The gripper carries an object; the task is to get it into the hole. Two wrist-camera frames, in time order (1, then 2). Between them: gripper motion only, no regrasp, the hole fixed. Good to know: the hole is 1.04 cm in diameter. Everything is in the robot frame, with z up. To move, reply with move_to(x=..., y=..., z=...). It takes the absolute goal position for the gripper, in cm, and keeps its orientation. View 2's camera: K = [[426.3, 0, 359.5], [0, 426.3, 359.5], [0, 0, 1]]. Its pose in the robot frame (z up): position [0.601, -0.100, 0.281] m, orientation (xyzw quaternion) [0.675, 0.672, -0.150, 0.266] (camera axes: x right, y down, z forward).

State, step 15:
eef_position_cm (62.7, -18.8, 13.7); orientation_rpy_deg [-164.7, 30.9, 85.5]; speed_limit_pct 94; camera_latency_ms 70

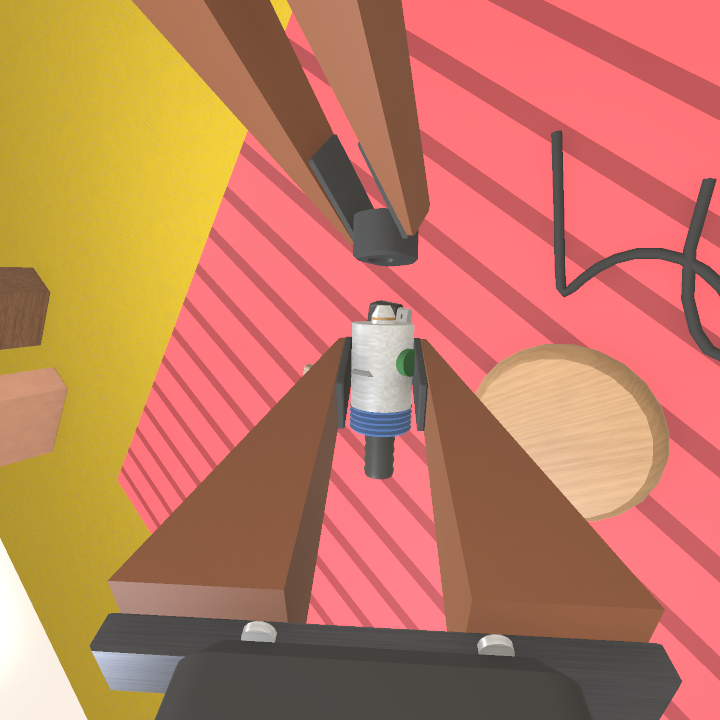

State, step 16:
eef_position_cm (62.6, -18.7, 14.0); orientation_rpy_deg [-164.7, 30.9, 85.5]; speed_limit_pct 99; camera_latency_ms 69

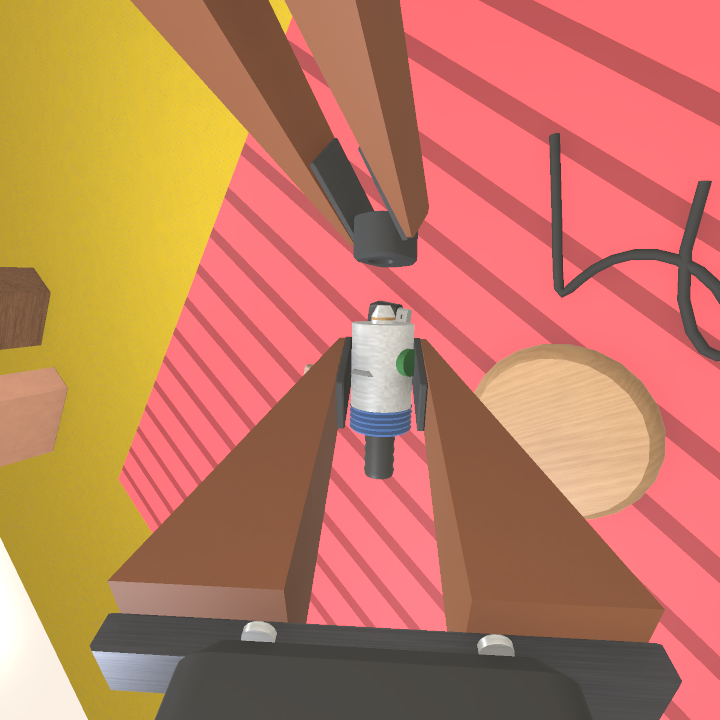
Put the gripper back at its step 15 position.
move_to(x=62.7, y=-18.8, z=13.7)
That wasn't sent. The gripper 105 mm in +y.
move_to(x=62.6, y=-8.2, z=14.0)
